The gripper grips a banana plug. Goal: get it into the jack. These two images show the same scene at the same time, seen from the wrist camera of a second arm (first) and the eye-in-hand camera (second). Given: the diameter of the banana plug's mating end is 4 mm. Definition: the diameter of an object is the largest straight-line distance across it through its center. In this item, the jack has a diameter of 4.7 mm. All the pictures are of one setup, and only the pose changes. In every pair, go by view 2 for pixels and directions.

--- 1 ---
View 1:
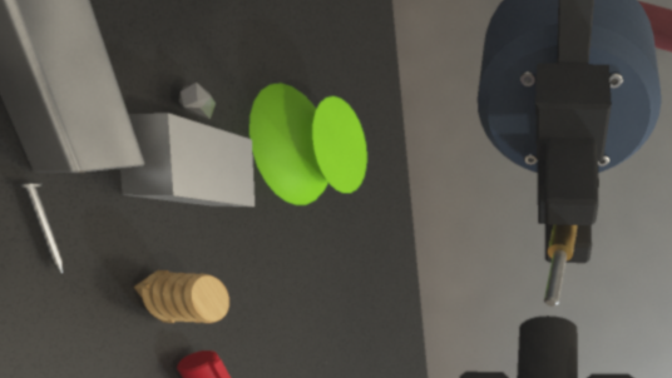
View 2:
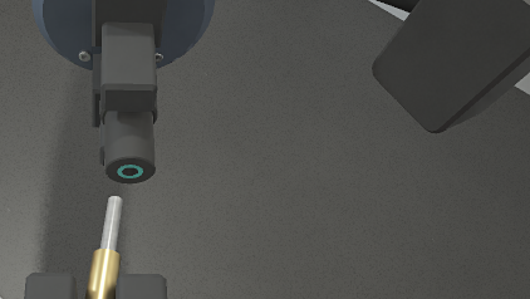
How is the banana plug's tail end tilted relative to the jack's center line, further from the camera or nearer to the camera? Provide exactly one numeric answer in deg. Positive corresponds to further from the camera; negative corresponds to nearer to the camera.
-9
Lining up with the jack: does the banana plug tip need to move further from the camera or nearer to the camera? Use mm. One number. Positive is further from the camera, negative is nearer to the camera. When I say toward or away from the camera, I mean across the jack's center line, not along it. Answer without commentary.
0.8

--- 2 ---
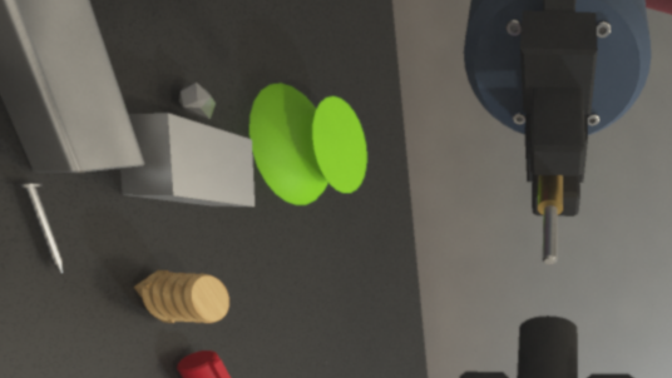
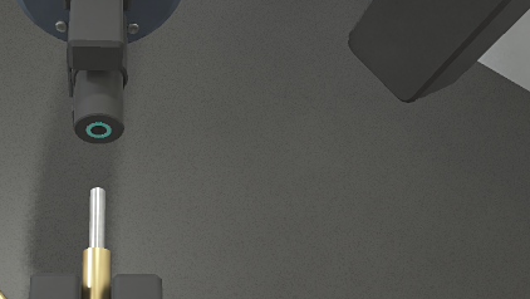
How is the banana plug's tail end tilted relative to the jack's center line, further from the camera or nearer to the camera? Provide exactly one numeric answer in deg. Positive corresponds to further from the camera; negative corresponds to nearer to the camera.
0
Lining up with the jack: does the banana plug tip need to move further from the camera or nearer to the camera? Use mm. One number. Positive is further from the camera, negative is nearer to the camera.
0.0

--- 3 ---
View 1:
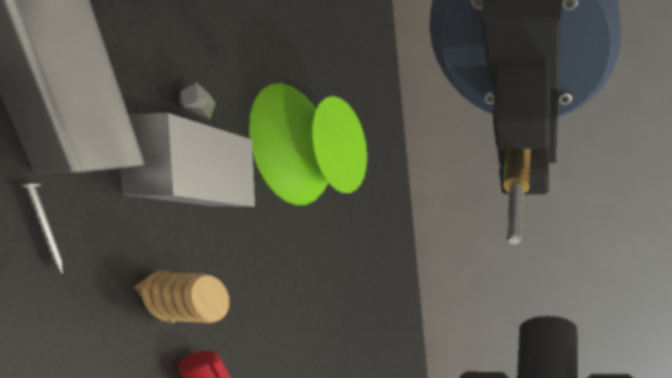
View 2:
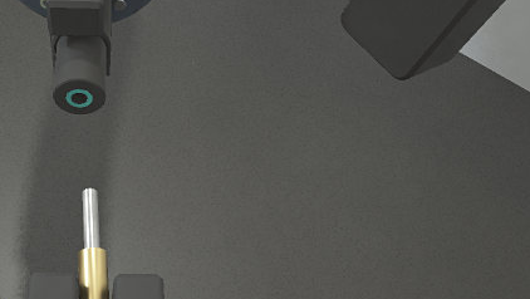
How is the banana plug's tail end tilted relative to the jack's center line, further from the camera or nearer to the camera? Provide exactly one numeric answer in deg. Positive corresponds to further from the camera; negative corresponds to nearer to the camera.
0
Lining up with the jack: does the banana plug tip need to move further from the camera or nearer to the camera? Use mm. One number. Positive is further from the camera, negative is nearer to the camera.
-9.5
